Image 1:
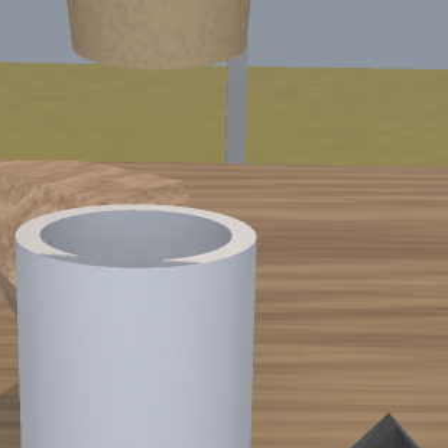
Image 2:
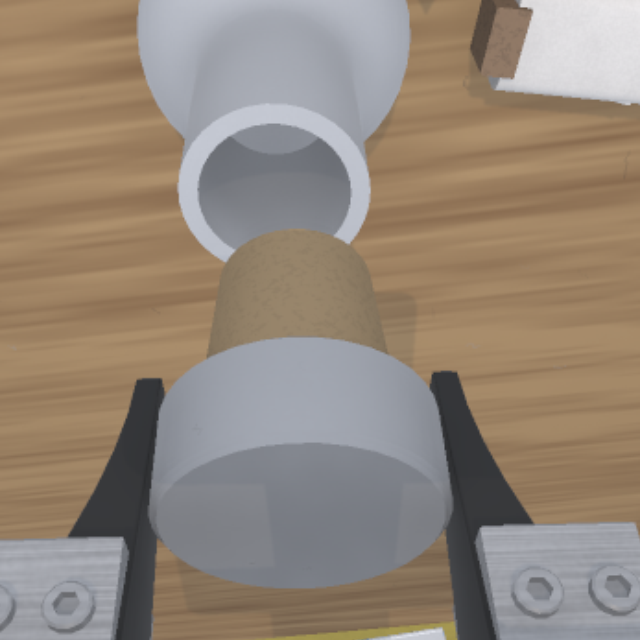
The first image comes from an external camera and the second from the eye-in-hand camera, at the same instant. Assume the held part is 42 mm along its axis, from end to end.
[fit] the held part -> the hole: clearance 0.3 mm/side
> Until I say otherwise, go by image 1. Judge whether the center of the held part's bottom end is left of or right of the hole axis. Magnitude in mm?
right, 3 mm
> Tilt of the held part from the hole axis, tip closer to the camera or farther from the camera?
farther
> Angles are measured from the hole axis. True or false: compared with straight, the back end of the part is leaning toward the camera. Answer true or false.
true
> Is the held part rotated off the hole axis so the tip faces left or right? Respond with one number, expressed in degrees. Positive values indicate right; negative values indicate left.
1.0
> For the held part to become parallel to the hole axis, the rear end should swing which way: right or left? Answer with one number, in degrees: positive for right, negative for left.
1.0
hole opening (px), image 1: [136, 233]
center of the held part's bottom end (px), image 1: [159, 45]
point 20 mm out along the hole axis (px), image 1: [136, 93]
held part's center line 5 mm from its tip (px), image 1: [159, 8]
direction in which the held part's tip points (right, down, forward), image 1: [-0.01, 0.89, 0.45]
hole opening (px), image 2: [274, 196]
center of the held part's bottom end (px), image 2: [295, 288]
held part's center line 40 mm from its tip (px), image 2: [301, 510]
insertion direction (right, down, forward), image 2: [-0.03, -0.72, 0.70]
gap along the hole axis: 27 mm
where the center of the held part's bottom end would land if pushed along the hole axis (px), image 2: [292, 197]
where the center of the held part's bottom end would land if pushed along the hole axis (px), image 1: [158, 235]
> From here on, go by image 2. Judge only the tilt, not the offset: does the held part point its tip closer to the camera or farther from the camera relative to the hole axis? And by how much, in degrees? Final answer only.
closer, 6.5 degrees
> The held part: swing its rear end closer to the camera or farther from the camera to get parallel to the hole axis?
closer
